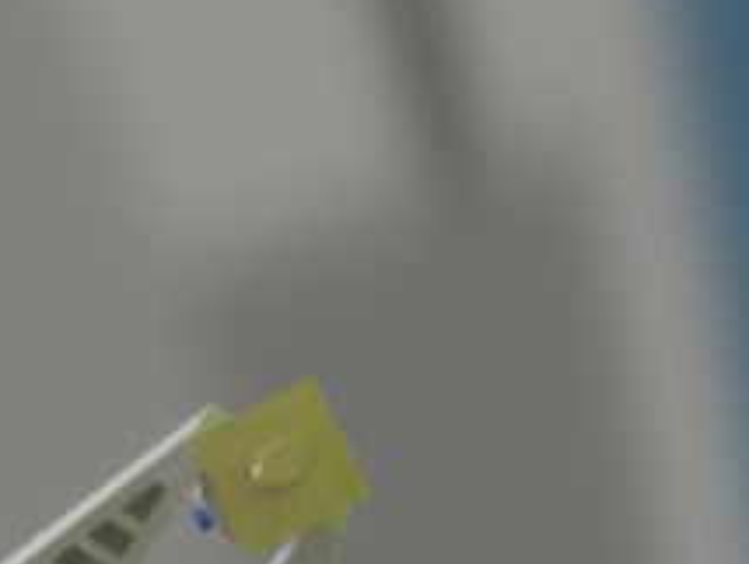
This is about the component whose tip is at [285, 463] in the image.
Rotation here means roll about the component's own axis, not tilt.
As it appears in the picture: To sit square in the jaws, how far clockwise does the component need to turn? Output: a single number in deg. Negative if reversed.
-29
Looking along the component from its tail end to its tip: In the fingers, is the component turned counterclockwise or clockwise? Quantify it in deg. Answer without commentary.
counterclockwise, 29°
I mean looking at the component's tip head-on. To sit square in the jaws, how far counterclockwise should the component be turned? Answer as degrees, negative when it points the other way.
29
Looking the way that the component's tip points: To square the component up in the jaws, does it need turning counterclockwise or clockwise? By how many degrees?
clockwise, 29°
